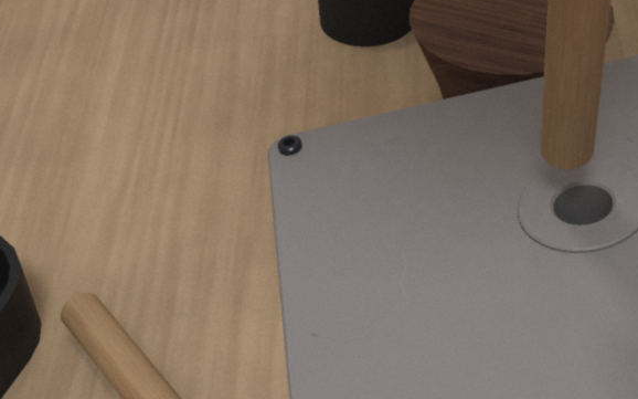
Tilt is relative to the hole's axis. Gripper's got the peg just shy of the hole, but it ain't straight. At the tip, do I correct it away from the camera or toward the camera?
Toward
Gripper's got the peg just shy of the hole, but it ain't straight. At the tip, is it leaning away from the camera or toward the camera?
Away
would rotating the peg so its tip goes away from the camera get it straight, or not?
no
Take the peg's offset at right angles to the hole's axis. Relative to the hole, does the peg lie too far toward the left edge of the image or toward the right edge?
It lies too far toward the left edge.
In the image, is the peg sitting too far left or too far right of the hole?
Left
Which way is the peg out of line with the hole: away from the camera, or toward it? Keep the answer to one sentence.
It is out of line away from the camera.
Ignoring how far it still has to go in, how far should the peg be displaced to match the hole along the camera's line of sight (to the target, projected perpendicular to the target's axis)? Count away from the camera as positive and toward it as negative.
-3.4 mm
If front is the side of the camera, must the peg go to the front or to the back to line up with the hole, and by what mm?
To the front, 3.4 mm.
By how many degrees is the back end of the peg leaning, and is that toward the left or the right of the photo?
7°, toward the right.
